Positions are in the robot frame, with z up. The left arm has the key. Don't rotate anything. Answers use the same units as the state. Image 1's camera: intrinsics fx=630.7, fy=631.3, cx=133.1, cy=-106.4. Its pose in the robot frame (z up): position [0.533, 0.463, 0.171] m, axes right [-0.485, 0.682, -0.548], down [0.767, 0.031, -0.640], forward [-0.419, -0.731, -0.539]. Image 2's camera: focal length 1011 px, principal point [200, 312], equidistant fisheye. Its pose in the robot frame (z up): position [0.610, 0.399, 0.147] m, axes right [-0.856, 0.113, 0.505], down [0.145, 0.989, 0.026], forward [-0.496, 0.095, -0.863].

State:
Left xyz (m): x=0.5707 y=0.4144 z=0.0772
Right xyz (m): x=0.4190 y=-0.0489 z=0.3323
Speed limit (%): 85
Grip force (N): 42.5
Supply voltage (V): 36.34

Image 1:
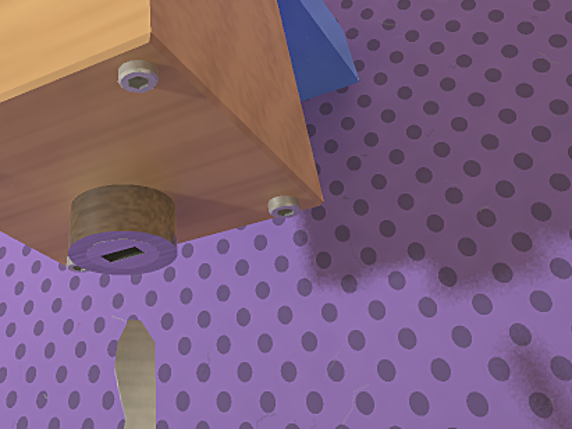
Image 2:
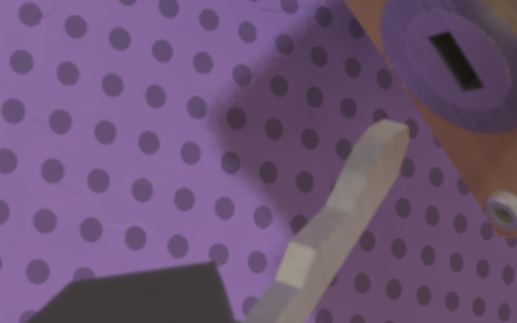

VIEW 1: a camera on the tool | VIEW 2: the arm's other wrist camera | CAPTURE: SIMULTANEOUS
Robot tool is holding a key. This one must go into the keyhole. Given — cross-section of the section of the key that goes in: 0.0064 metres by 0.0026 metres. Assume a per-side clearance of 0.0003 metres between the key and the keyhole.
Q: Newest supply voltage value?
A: 36.34 V
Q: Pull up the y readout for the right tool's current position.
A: -0.0489 m
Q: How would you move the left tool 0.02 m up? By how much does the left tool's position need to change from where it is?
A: x=0.0000 y=0.0000 z=0.0200
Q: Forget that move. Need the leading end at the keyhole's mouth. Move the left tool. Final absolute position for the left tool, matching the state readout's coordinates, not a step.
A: x=0.5633 y=0.4080 z=0.0793
